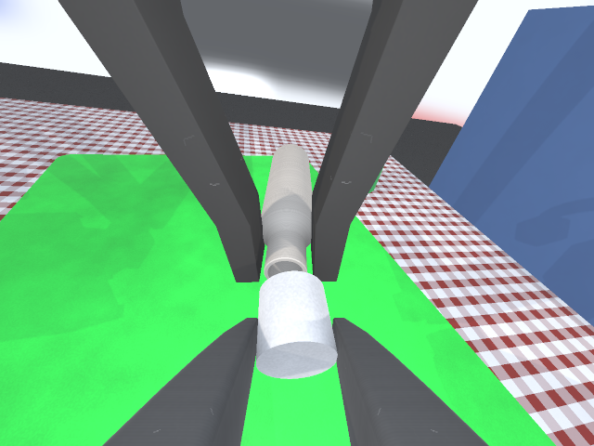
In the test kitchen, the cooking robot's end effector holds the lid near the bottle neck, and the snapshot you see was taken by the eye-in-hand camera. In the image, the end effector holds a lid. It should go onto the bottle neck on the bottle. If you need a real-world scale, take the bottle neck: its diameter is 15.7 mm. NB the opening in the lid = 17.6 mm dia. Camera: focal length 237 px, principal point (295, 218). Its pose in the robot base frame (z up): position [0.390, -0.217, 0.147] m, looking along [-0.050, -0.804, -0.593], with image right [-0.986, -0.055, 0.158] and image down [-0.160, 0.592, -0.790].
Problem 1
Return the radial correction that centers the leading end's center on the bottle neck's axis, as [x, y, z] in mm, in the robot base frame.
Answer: [2.6, 0.1, 1.5]
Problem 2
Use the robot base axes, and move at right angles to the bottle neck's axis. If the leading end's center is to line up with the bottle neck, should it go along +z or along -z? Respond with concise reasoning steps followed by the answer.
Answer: Move right ≈ -2.4 mm, along [-0.99, -0.05, 0.12]
Move farther from the camera ≈ -1.8 mm, along [-0.12, 0.00, -0.99]
z: -2.4 × 0.12 + -1.8 × -0.99 = 1.5 mm
Answer: +z
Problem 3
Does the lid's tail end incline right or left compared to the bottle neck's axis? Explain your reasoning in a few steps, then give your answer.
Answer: Leading end at (291, 291)
20 mm back along its center line: (296, 352)
If it were straight, that would be at (290, 353)
The difference has a component of 5.9 px right
At about 3.62 px/mm, that's 5.9 / 3.62 = 1.6 mm
Its tail end leans asin(1.6 / 20) = 5° that way, so its leading end points left
Answer: Right
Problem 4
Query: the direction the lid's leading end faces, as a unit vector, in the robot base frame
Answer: [0.13, -0.99, -0.02]
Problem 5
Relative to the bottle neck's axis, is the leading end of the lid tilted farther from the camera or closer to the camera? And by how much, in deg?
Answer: 0°
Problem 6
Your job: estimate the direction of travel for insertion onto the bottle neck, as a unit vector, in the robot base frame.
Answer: [0.05, -1.00, 0.00]
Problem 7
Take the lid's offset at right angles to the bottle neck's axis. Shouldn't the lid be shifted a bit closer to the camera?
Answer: Yes
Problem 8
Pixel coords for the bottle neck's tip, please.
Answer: (285, 273)
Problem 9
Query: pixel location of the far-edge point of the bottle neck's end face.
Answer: (285, 287)
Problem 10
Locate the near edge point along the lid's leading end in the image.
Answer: (292, 270)
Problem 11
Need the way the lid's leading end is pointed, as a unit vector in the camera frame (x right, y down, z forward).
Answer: [-0.08, -0.59, 0.80]
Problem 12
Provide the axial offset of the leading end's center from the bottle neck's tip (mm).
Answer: 6.5 mm
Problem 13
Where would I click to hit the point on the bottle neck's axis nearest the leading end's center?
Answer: (284, 288)
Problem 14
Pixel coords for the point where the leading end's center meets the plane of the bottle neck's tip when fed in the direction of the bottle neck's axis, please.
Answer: (292, 276)
